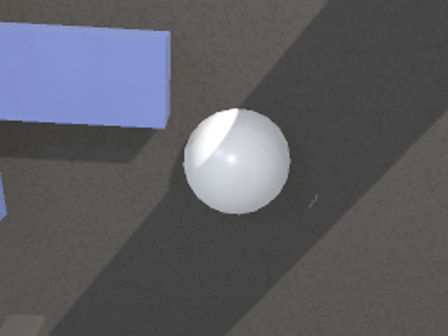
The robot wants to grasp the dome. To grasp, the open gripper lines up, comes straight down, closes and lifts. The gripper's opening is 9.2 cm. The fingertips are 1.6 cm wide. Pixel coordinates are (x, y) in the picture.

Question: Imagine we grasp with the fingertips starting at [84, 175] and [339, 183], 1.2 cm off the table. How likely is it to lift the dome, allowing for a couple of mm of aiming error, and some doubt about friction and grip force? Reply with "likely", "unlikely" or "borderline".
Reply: borderline
